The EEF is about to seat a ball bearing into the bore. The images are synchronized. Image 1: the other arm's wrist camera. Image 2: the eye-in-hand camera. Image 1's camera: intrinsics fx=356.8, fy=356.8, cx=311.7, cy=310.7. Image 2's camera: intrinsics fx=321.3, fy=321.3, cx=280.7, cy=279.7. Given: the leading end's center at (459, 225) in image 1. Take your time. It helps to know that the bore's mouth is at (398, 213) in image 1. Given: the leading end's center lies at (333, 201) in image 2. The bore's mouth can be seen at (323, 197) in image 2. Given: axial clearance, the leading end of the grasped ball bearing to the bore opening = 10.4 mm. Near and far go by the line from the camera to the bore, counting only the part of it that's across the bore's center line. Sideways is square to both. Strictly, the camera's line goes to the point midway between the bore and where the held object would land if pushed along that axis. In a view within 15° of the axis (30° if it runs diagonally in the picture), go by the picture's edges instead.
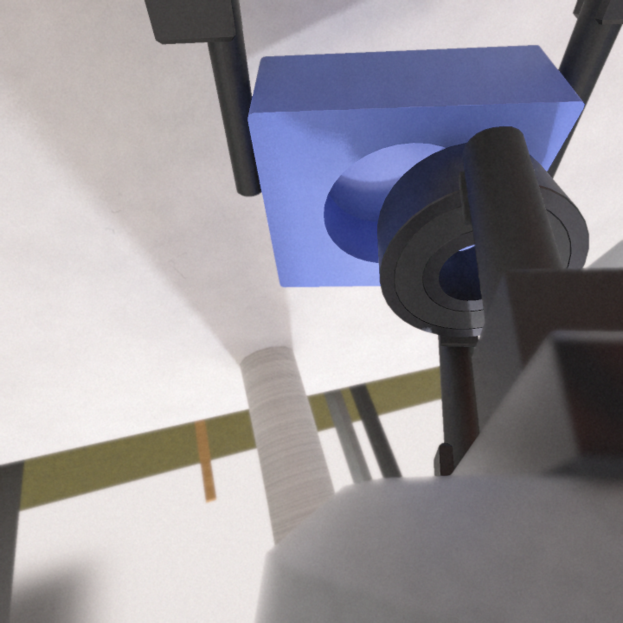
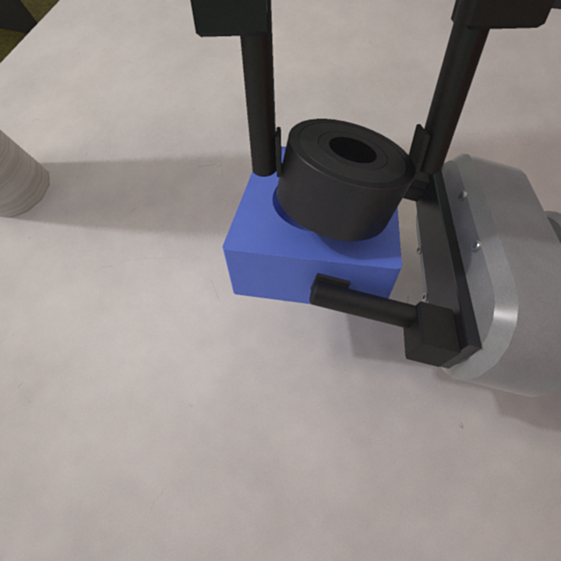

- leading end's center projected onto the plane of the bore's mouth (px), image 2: (330, 220)
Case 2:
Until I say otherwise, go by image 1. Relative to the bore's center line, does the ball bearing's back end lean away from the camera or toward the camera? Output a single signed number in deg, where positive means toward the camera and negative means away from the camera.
+13.0
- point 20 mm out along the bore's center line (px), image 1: (407, 262)
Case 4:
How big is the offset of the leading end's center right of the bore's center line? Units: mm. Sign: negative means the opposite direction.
+15.8
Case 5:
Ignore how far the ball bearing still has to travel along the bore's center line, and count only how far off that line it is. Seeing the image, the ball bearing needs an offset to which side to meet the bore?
The left
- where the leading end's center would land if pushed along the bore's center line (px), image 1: (452, 201)
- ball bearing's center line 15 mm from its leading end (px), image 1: (470, 256)
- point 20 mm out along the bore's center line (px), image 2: (327, 157)
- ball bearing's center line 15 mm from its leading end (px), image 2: (346, 167)
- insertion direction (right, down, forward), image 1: [0.02, -0.84, 0.55]
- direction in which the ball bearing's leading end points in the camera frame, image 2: [-0.20, 0.64, 0.74]
